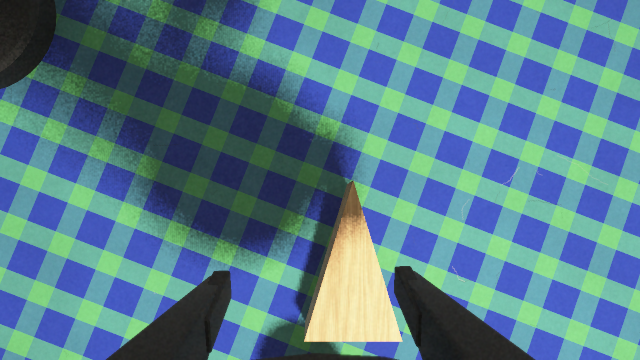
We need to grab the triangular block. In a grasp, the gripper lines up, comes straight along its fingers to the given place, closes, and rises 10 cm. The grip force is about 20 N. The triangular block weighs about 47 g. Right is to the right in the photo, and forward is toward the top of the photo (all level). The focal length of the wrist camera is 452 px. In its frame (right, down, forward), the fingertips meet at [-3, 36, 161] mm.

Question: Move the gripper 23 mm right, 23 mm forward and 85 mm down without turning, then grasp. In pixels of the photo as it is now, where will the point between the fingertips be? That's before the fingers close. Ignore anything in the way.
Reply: [353, 213]

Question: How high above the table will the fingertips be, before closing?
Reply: 21 mm

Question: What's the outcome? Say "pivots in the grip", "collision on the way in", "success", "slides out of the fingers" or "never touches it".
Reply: success

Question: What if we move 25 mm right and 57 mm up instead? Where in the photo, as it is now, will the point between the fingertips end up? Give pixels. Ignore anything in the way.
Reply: [419, 323]

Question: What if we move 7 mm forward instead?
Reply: [312, 262]

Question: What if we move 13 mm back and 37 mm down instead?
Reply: [312, 297]
